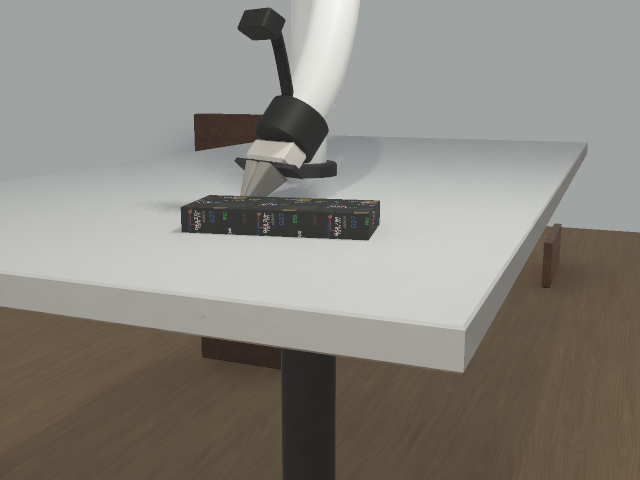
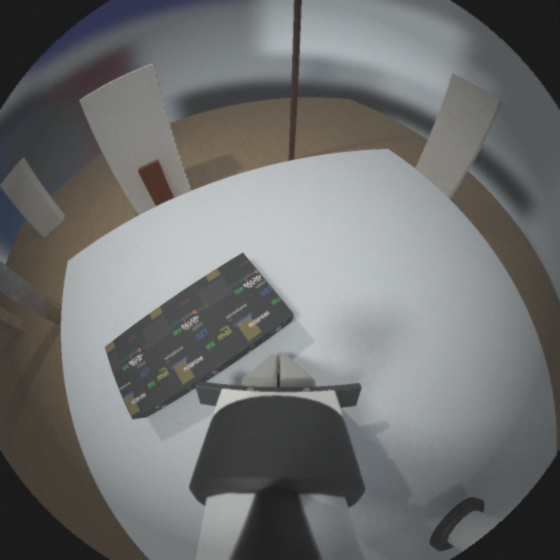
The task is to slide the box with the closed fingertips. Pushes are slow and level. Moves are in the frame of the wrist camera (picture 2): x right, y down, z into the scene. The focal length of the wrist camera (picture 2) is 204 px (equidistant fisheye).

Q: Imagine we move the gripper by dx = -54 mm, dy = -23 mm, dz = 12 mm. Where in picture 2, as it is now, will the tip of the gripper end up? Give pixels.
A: [218, 329]

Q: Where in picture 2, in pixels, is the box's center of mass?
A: [188, 339]

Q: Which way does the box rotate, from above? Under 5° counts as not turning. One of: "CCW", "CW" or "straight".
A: CCW

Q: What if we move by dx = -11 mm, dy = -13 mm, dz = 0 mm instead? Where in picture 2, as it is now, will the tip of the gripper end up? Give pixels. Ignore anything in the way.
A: [265, 345]

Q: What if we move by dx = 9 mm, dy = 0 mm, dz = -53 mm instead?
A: [293, 393]

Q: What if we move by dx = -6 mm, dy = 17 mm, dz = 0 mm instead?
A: [271, 378]
